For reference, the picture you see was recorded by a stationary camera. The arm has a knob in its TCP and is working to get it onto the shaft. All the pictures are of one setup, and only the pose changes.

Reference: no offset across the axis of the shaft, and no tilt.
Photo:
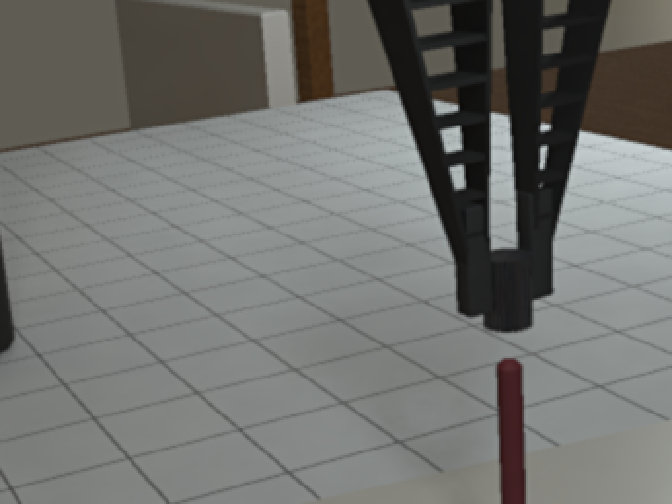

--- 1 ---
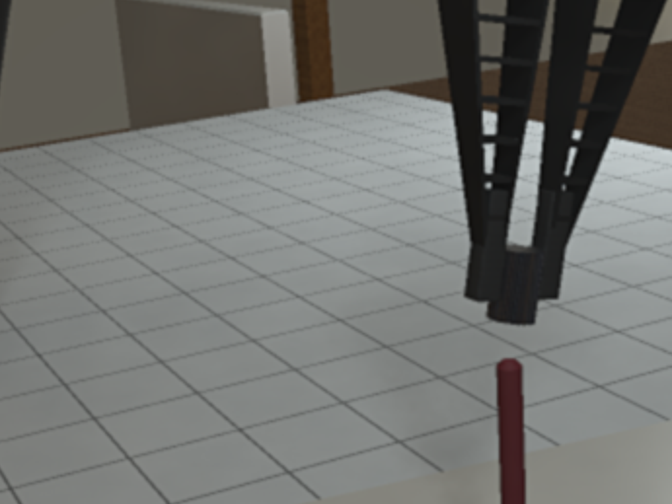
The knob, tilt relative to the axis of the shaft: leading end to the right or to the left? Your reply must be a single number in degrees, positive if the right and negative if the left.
-9.1

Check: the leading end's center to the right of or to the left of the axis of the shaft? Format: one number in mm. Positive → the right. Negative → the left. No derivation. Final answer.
+0.8
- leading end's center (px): x=510, y=319
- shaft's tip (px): x=509, y=360
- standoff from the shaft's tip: 12.4 mm

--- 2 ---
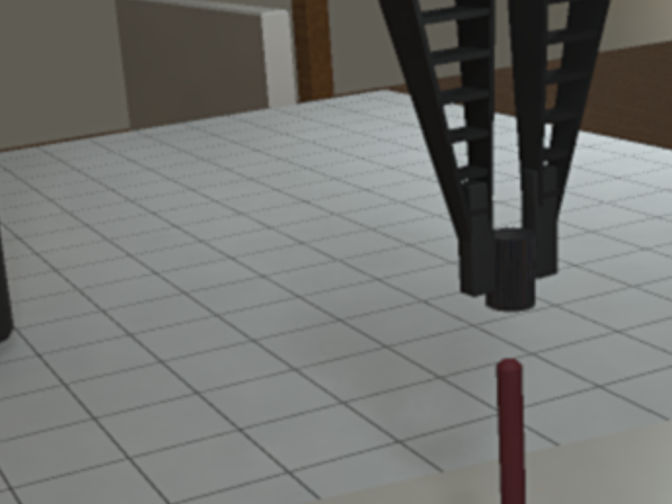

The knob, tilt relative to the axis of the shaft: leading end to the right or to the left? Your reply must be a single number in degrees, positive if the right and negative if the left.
-2.9

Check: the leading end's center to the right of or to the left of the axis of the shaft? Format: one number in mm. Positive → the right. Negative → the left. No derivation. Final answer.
+0.7
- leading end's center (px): x=509, y=304
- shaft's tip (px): x=509, y=360
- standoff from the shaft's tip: 18.4 mm

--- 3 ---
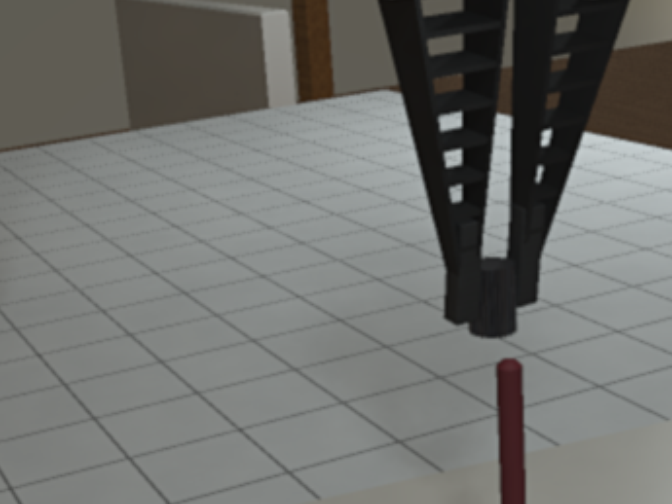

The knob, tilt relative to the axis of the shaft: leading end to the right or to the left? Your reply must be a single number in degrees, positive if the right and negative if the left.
0.0

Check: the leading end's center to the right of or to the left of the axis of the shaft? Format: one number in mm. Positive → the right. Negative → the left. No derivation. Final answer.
-4.5
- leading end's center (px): x=493, y=330
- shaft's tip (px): x=509, y=360
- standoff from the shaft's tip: 5.3 mm
